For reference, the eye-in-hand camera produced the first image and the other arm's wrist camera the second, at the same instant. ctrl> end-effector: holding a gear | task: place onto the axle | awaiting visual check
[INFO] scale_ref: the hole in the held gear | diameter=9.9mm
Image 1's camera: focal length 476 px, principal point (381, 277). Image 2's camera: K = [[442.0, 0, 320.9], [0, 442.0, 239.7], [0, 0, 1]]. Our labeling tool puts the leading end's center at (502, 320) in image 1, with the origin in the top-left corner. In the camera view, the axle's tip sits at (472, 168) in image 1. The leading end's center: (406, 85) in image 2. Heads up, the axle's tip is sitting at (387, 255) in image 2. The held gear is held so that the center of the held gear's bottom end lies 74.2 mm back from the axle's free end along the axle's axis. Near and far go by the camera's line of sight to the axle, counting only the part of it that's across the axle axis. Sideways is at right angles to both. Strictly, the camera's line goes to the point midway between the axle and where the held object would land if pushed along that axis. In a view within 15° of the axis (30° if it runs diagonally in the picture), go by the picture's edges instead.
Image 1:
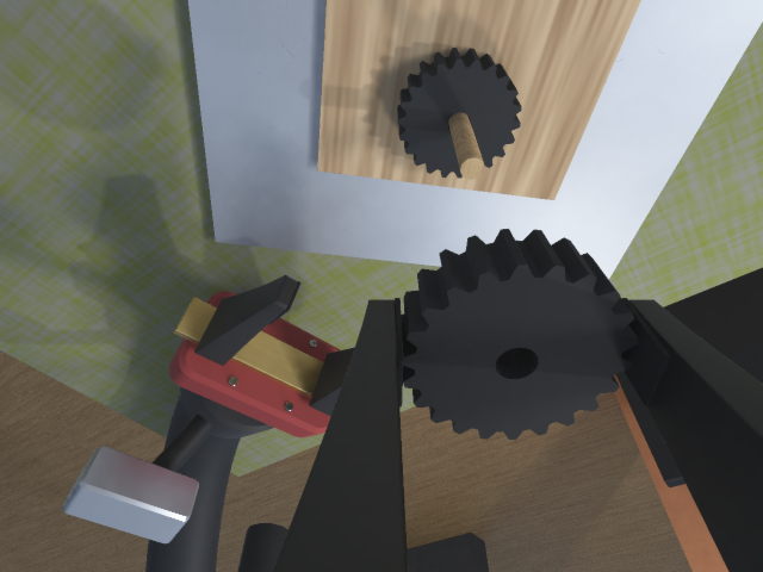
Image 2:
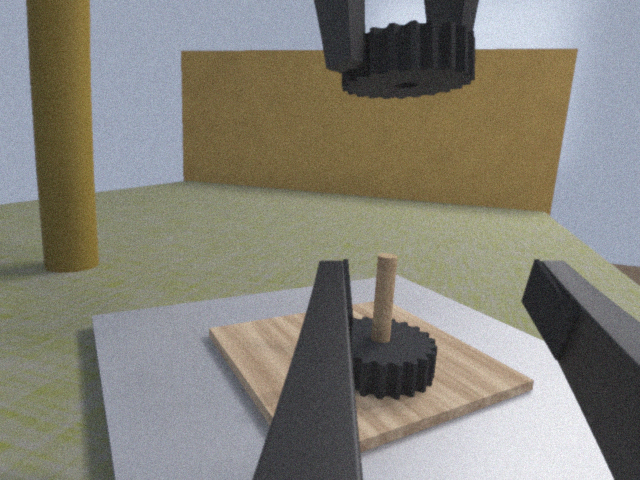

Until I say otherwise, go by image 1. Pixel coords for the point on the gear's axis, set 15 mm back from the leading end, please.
(515, 360)

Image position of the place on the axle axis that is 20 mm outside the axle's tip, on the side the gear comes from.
(480, 197)

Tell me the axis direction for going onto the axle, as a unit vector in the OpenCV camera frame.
[0.00, -0.65, 0.76]

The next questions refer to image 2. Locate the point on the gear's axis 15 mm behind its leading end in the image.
(406, 47)

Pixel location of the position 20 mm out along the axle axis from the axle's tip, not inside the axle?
(391, 212)

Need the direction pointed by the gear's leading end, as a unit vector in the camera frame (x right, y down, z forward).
[0.03, 0.99, 0.11]

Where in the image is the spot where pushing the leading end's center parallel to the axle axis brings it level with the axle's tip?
(391, 258)

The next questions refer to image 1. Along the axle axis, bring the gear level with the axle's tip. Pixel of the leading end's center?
(465, 179)

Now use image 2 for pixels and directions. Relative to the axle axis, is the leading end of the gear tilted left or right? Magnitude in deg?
Right, 6°

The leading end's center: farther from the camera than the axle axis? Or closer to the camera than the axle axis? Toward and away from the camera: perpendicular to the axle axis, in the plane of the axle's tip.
Closer

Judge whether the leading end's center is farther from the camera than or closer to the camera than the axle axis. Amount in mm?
Closer, 5 mm

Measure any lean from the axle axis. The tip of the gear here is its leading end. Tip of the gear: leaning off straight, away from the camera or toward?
Toward

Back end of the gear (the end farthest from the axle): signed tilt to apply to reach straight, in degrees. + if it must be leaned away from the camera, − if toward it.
-6°
